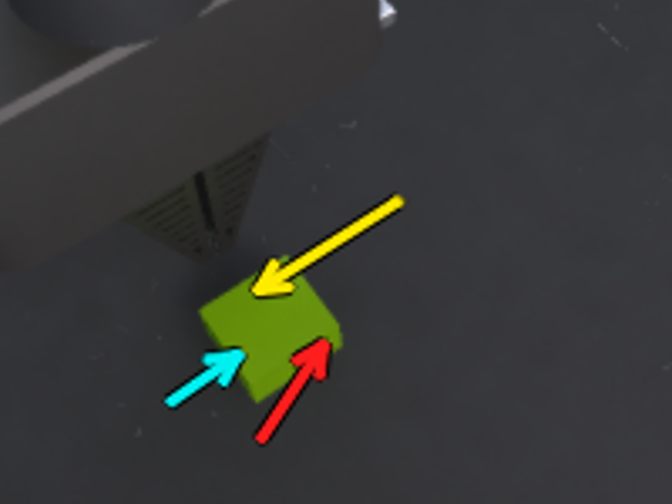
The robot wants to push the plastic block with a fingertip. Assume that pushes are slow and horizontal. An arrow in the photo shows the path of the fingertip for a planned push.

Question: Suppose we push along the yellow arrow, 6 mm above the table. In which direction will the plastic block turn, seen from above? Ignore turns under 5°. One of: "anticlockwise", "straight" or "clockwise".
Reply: anticlockwise

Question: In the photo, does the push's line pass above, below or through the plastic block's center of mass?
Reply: Above it

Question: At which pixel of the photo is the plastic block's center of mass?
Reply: (271, 328)

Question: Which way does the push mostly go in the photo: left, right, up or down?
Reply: left

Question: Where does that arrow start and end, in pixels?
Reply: From (397, 201) to (258, 290)
